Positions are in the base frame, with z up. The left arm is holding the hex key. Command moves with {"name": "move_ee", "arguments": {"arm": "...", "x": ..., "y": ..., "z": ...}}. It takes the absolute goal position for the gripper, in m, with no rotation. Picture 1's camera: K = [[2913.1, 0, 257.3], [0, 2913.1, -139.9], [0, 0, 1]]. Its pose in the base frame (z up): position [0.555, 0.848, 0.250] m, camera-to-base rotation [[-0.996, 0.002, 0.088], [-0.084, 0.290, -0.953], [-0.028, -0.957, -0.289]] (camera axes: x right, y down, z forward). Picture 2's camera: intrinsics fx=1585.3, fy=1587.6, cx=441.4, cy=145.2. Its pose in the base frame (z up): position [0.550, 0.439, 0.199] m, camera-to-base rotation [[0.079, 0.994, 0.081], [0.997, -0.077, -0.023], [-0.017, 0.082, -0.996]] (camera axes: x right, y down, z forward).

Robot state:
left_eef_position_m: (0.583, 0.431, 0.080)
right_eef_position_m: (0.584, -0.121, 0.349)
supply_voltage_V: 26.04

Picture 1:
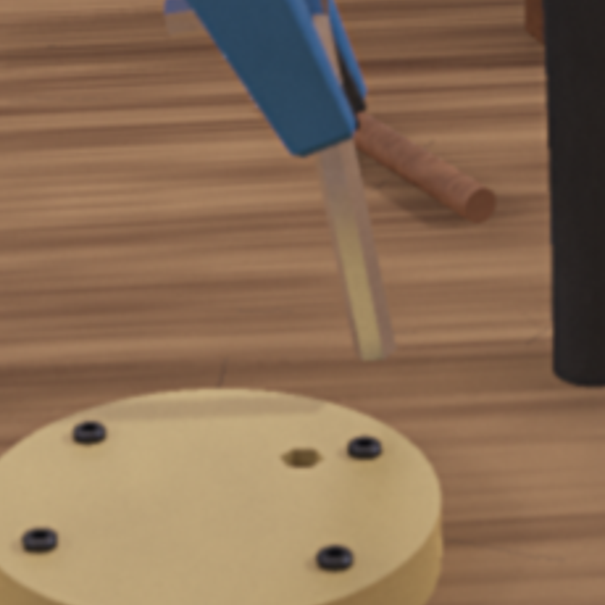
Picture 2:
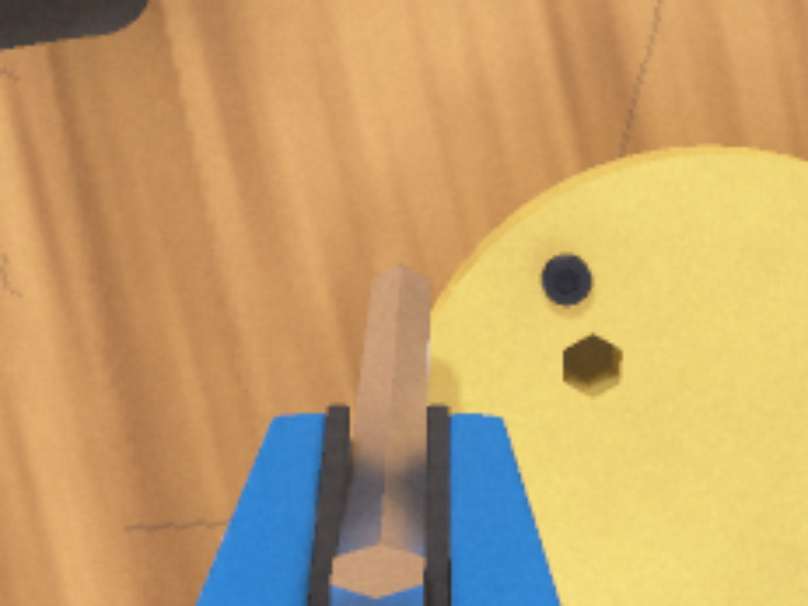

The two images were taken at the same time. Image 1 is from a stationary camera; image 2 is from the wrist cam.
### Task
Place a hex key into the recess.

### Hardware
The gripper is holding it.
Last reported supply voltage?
26.04 V
